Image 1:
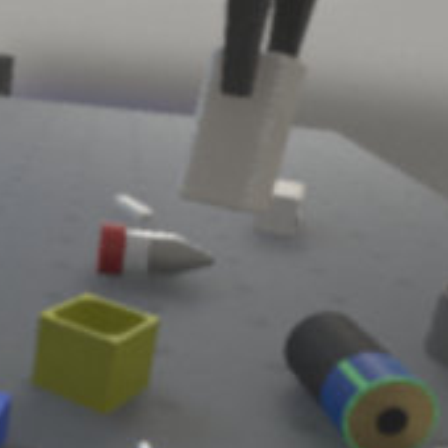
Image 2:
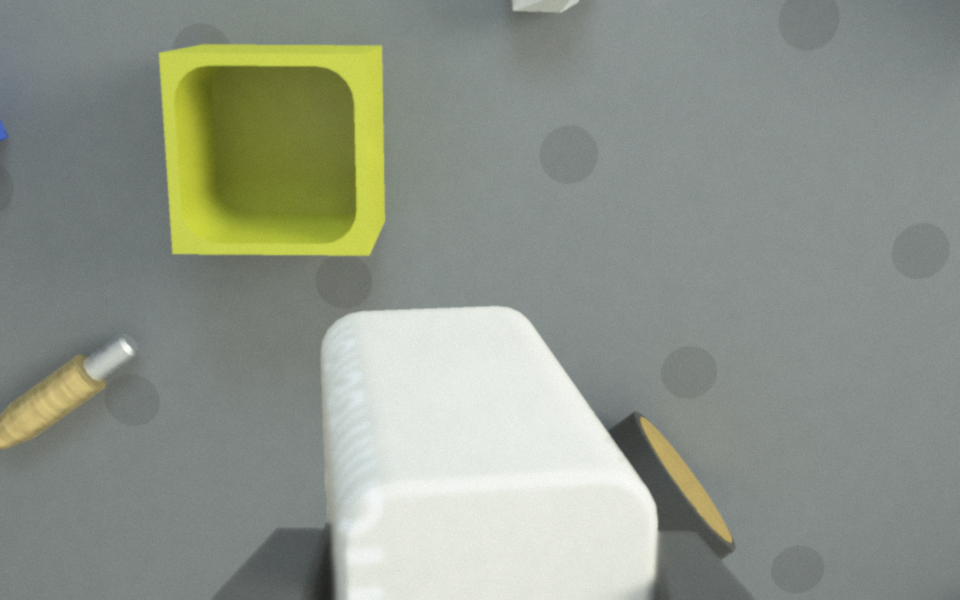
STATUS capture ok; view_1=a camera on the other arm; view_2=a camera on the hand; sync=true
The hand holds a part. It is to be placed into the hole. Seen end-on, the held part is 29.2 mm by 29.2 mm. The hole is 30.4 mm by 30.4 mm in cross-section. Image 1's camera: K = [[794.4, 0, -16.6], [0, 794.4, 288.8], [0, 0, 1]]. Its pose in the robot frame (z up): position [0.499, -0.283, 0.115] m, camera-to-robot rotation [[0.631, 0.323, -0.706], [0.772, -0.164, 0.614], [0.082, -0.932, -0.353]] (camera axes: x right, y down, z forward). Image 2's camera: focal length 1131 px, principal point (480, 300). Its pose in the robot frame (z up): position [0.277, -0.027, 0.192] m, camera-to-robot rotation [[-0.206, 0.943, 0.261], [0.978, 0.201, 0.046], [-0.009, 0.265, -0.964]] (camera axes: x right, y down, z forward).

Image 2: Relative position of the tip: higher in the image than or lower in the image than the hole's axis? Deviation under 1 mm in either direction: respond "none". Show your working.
Tip at (429, 409), hole at (266, 156)
Gap along the axis ≈ 46.9 mm
Pushed straight in, it lands at (443, 314)
Its miss has a component of 157.7 px down in the image
Scale that way ≈ 5.63 px/mm
Offset = 157.7 / 5.63 = 28.0 mm
So: lower

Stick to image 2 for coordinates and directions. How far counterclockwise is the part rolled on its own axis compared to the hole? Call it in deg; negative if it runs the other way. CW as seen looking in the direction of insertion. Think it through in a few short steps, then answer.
Across its tip, its midline runs from (329, 414) to (527, 404)
Matched to the hole, that would run from (329, 414) to (527, 404)
So it's rolled about 0°
So: 0

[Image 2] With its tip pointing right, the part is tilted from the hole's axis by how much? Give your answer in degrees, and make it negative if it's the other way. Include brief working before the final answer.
Tip at (429, 409)
30 mm back along its center line: (461, 505)
If it were straight, that would be at (416, 505)
The difference has a component of 44.9 px right
At about 8.94 px/mm, that's 44.9 / 8.94 = 5.0 mm
Its tail end leans asin(5.0 / 30) = 10° that way, so its tip points left
So: -10
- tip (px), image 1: (221, 204)
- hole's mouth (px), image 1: (100, 316)
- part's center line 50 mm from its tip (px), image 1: (256, 70)
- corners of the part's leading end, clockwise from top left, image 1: (173, 195), (201, 197), (268, 213), (243, 212)
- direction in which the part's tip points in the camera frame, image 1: [-0.19, 0.96, 0.23]
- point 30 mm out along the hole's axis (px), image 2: (227, 185)
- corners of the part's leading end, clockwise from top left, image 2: (326, 317), (529, 309), (525, 494), (332, 506)
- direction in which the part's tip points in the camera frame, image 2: [-0.16, -0.27, 0.95]
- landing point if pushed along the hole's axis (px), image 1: (199, 318)

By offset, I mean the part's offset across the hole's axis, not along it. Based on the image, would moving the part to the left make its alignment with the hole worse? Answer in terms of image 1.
No

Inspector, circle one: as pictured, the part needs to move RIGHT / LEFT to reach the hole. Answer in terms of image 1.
Left

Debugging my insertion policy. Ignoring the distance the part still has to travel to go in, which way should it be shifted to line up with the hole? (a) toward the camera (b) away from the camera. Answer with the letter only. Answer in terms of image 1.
a

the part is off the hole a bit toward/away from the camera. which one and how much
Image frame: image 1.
away, 15.9 mm
